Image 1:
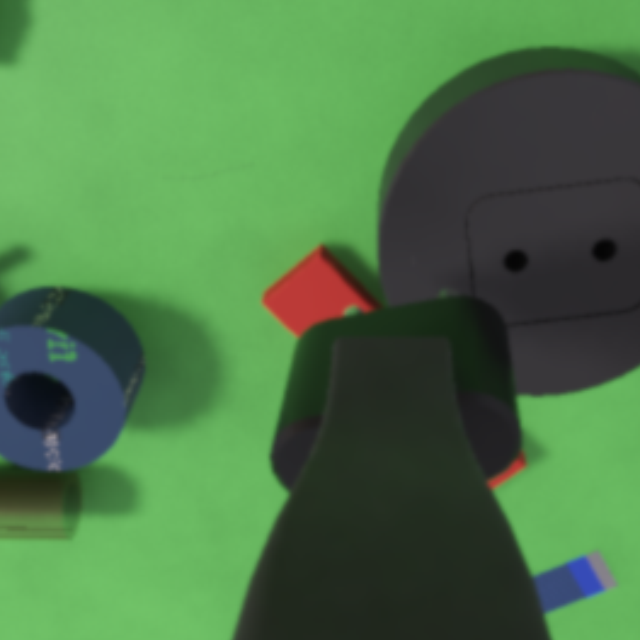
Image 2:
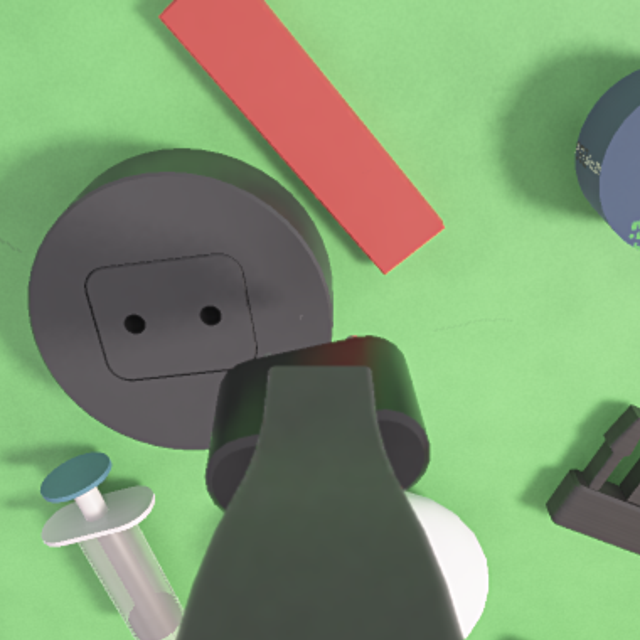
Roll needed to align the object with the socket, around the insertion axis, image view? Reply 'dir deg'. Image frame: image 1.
cw 5
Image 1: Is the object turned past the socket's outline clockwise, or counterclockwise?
counterclockwise
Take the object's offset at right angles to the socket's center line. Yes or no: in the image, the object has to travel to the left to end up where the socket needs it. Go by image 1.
No
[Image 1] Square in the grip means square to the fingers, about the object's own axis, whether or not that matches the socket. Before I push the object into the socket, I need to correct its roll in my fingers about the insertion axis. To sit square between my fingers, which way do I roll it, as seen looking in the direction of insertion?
Clockwise
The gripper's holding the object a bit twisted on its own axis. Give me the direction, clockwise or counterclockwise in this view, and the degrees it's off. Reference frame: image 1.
Counterclockwise, 13°
